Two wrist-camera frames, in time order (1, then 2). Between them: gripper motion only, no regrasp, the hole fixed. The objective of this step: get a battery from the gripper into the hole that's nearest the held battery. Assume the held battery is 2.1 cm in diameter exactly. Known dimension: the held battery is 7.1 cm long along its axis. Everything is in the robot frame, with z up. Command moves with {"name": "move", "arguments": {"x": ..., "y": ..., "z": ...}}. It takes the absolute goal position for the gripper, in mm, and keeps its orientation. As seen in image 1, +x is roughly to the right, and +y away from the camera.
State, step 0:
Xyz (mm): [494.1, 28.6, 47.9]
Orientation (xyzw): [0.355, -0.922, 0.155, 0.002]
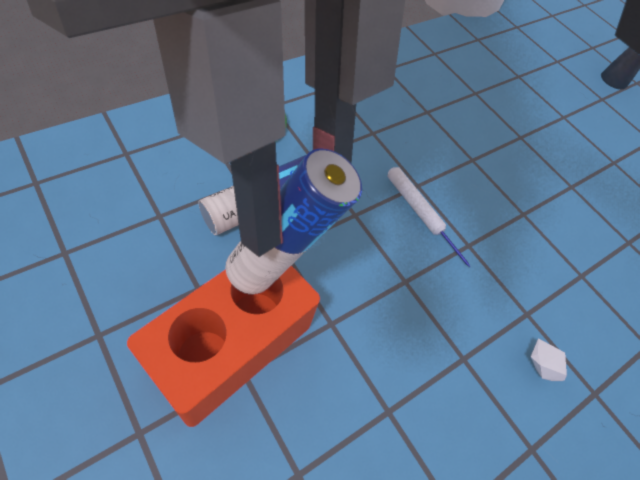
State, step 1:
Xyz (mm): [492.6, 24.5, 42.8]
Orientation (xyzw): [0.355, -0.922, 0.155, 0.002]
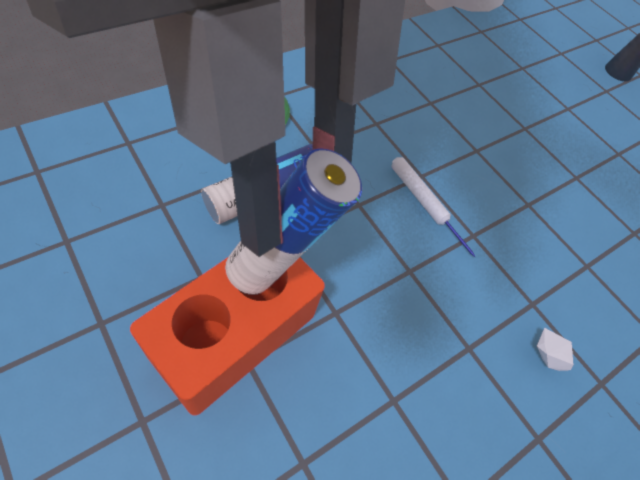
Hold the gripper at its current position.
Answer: {"name": "move", "arguments": {"x": 492.6, "y": 24.5, "z": 42.8}}
